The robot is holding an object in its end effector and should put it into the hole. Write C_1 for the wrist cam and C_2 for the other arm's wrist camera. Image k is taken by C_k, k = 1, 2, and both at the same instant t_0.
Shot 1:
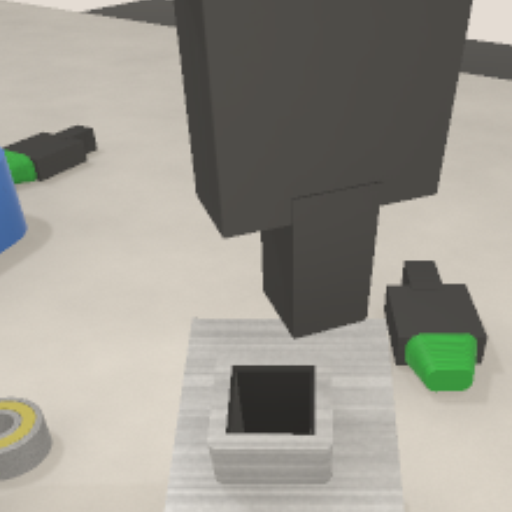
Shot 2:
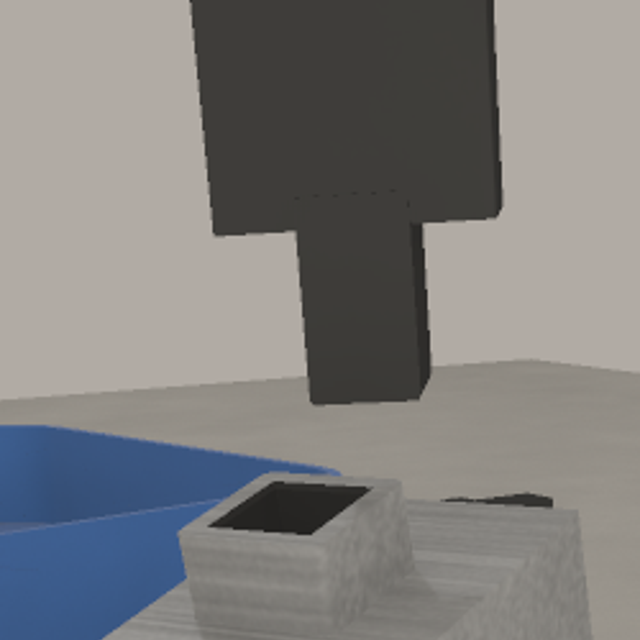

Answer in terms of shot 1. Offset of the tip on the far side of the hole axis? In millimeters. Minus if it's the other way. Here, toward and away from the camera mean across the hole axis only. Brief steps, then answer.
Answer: Shot 1: tip at [313, 307], hole at [272, 398]
Shot 2: tip at [372, 391], hole at [290, 507]
Let g be the gap along the axis, d the offset away from shot 1's camera, and s the offset to the right in shot 1
s ≈ 5.9 mm
In shot 1 it looks 11.7 mm out along the axis: 0.61 g + 0.79 d - 0.04 s = 11.7
In shot 2 it looks 9.5 mm out along the axis: 0.94 g + 0.29 d - 0.19 s = 9.5
Solving: g = 8.7 mm, d = 8.4 mm
Answer: 8.4
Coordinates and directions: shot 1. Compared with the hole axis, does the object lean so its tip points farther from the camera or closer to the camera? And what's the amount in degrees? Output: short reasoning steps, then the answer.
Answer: If it were straight, the object would be seen about 46° from end-on
It's seen about 52° from end-on
Its tail end leans 52 - 46 = 6° farther from the camera, so its tip points closer to the camera
Answer: Closer, 6 degrees
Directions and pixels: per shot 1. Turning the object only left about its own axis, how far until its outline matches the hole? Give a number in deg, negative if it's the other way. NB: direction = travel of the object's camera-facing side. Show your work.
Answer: Across its tip, its midline runs from [279, 316] to [347, 299]
Matched to the hole, that would run from [276, 307] to [351, 308]
So it's rolled about 23° right
Answer: 23
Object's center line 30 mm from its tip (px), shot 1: [322, 59]
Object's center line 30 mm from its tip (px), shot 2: [348, 63]
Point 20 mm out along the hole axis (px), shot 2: [254, 304]
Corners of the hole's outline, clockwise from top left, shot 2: [213, 525], [274, 483], [366, 489], [308, 532]
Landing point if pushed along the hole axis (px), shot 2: [385, 477]
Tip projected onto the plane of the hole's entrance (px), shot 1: [313, 351]
